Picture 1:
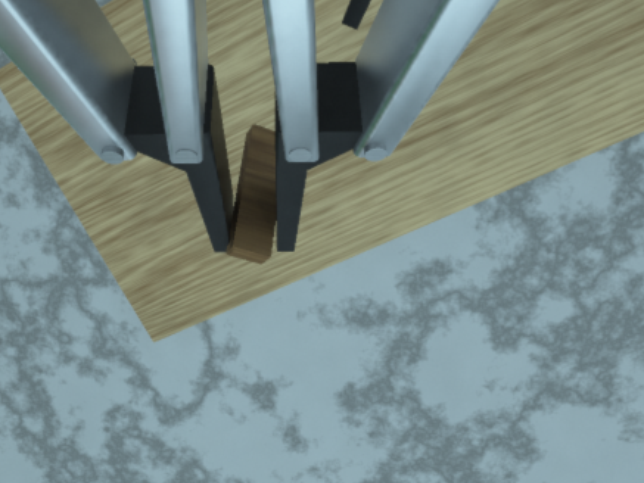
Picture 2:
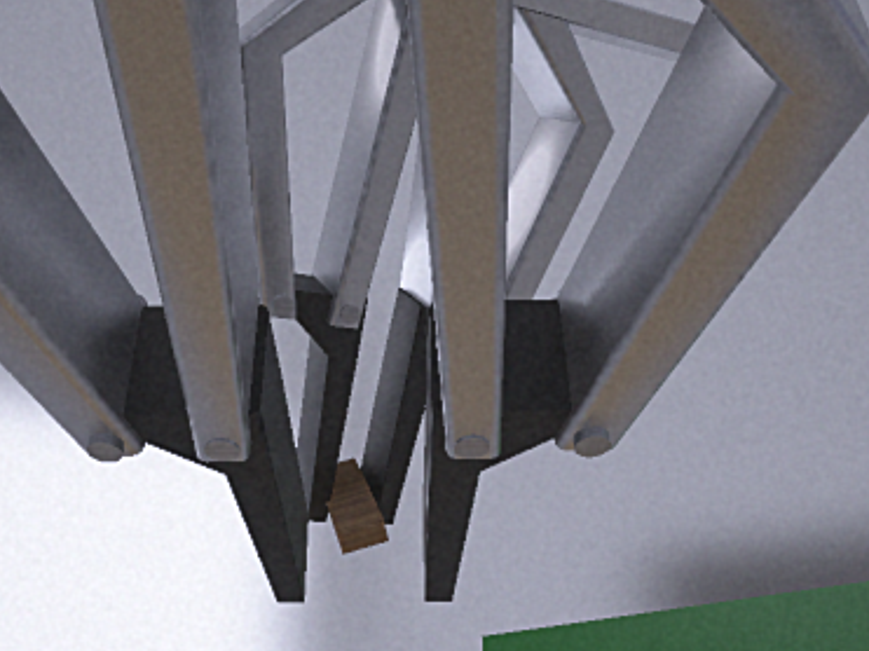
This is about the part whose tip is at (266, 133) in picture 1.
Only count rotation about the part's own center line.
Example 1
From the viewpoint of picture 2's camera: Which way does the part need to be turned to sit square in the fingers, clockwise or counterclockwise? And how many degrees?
Clockwise, 24°
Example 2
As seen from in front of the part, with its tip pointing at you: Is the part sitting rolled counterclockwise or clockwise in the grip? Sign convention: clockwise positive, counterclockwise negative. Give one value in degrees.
-24
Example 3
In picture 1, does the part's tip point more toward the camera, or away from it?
Away
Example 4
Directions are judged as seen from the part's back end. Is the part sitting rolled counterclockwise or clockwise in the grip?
Clockwise
